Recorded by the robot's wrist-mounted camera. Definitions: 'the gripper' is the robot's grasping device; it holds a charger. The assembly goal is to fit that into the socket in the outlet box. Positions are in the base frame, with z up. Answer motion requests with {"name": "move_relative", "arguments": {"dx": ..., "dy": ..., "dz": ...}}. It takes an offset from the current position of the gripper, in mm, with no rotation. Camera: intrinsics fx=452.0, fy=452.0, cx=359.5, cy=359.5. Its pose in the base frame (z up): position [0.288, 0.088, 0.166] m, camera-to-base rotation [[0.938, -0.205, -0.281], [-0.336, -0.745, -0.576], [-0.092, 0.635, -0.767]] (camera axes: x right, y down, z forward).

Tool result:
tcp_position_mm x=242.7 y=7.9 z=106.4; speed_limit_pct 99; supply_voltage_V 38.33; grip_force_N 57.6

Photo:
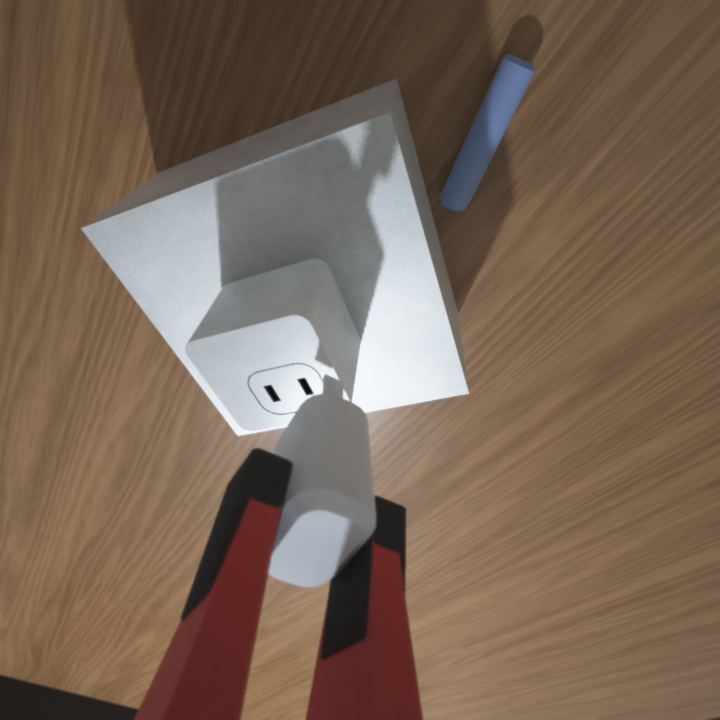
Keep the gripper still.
{"name": "move_relative", "arguments": {"dx": 0.0, "dy": 0.0, "dz": 0.0}}
